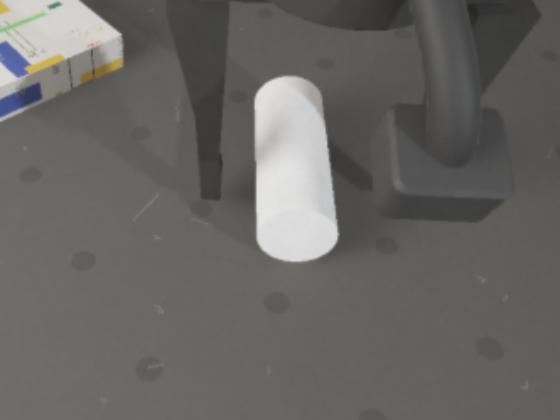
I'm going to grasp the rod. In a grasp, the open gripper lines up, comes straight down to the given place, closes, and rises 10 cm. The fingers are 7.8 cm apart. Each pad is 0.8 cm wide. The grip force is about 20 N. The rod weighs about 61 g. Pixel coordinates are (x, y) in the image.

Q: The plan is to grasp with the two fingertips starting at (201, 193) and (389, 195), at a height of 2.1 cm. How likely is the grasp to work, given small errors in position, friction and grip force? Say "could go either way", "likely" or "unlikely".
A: could go either way
